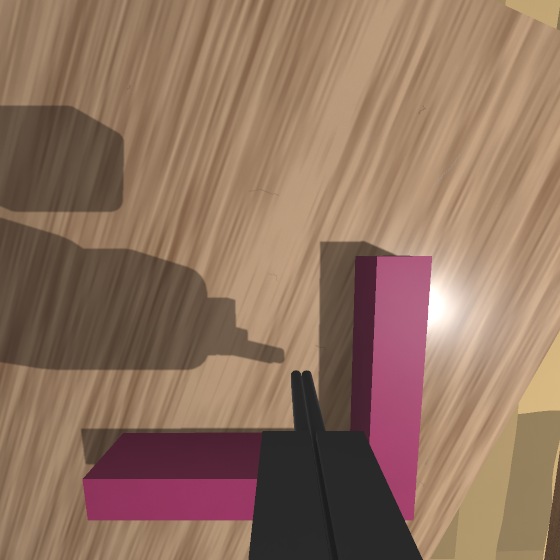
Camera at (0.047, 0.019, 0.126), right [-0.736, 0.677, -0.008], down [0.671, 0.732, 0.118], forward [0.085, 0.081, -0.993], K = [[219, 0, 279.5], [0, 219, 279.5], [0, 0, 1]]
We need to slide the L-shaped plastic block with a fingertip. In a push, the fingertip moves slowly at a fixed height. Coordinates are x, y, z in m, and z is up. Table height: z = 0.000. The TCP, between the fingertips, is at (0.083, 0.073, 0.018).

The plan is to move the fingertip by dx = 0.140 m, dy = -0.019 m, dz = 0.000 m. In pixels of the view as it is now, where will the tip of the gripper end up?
(97, 509)

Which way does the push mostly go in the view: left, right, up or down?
left

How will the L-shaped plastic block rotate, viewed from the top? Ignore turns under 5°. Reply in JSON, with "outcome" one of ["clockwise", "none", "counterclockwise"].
{"outcome": "counterclockwise"}

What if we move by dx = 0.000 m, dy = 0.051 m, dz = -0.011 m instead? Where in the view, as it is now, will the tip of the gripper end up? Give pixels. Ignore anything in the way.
(356, 426)

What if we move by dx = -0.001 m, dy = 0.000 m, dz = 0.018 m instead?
(306, 399)
